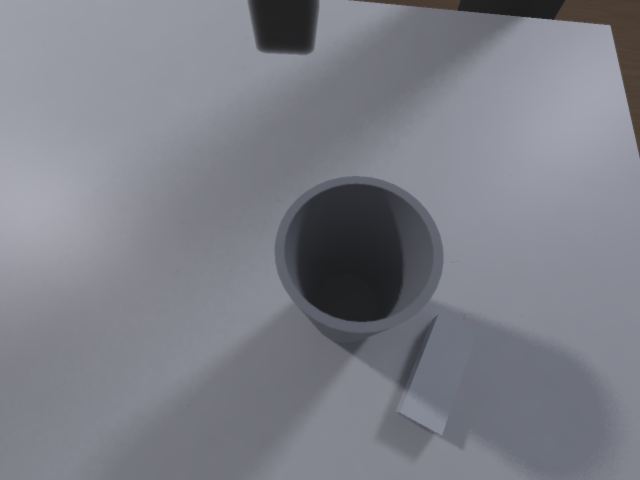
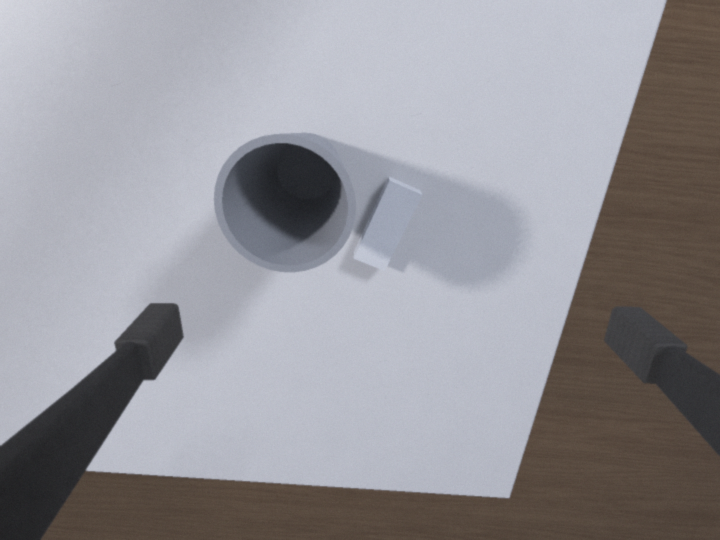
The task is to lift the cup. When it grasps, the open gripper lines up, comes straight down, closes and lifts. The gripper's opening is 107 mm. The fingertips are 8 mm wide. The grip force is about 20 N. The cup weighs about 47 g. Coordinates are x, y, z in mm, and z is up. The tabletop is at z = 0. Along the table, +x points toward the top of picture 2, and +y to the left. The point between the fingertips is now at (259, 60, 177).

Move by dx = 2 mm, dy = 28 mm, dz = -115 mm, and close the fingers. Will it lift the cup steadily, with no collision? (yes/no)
yes

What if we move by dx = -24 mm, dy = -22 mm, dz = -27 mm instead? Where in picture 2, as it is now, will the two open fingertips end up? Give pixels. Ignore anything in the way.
(291, 344) and (616, 347)
